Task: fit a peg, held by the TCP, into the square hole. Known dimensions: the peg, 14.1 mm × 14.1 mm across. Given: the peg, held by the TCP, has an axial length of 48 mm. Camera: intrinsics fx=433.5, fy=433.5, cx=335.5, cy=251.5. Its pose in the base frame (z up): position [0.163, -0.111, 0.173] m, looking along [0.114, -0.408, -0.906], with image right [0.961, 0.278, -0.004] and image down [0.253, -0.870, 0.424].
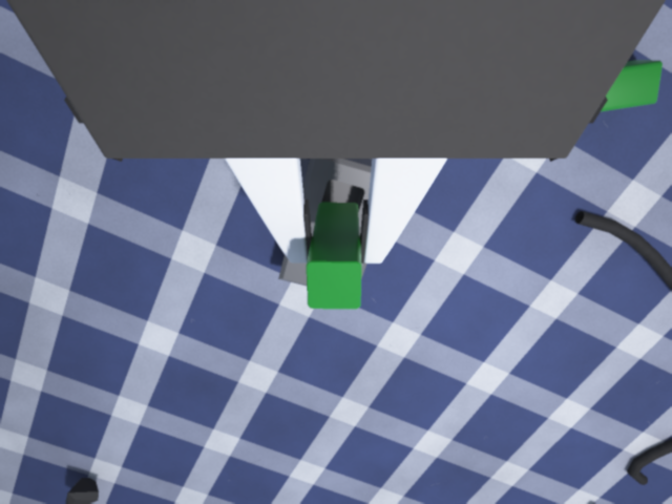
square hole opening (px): (341, 201)
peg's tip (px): (338, 220)
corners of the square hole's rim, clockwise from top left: (328, 178), (366, 189), (354, 224), (317, 214)
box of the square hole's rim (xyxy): [317, 178, 366, 224]
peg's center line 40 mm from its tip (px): (334, 272)
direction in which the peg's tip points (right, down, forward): [0.03, -0.42, 0.91]
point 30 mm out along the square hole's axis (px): (342, 231)
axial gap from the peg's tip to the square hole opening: 12.8 mm
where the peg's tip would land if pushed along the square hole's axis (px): (338, 209)
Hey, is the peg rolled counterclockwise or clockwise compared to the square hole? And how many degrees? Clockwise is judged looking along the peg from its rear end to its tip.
counterclockwise, 16°
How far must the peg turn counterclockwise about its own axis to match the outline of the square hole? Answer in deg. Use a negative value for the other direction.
-16
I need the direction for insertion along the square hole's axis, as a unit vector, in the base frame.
[0.00, 0.00, -1.00]
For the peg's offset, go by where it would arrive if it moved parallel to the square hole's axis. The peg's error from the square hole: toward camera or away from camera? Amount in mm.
Away from camera, 2.8 mm.
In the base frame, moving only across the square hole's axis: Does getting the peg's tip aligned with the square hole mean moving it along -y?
no
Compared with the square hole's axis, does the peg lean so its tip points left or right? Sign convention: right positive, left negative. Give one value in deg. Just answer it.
1
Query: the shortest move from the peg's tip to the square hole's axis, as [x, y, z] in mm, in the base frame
[0.6, 3.1, 0.0]
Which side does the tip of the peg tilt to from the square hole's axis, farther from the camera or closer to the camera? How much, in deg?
0°
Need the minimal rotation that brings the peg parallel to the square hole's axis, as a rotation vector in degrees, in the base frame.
[0, 1, 0]
